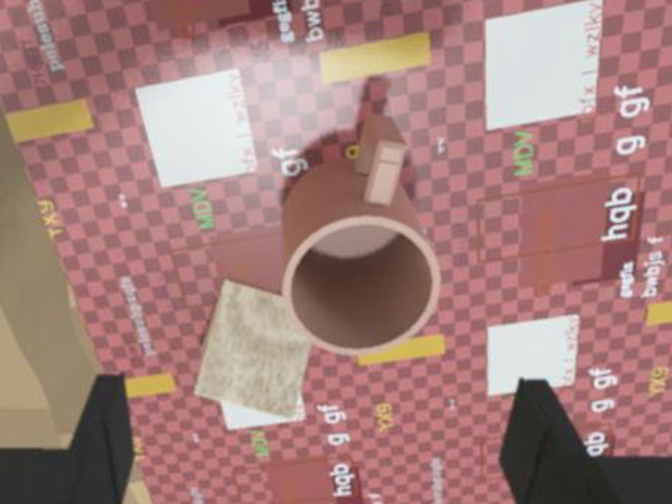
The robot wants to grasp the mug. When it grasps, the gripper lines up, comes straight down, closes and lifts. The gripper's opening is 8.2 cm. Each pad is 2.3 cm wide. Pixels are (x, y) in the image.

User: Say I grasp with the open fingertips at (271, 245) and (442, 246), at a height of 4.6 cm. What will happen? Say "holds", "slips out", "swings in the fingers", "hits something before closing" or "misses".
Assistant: holds
